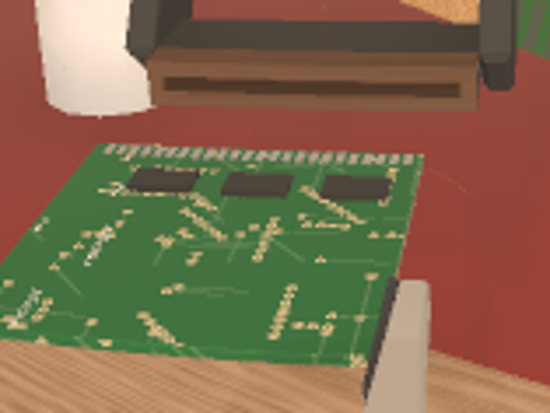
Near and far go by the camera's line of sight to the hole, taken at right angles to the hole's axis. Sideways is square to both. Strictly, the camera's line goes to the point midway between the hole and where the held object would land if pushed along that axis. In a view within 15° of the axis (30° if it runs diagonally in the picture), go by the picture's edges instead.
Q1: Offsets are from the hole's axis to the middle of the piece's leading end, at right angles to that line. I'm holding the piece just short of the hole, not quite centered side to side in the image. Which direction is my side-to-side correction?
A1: Rightward.
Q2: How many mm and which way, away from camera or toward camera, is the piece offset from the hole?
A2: 2 mm away from the camera.
